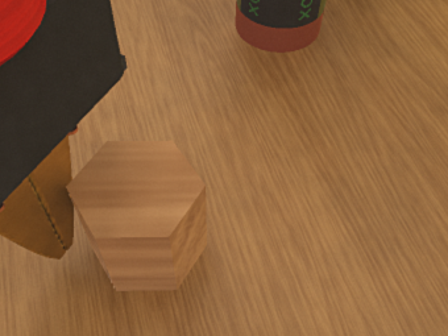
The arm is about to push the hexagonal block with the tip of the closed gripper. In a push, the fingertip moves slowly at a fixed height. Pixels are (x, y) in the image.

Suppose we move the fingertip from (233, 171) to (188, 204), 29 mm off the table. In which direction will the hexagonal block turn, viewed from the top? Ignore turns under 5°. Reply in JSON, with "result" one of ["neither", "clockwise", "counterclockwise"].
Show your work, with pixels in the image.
In the image, it goes mostly left.
The center of mass is at (143, 218). Projected to the push's height, it's at (140, 205).
The push's line passes below the center of mass.
Pushing left, below the center of mass, turns it clockwise.
Answer: {"result": "clockwise"}
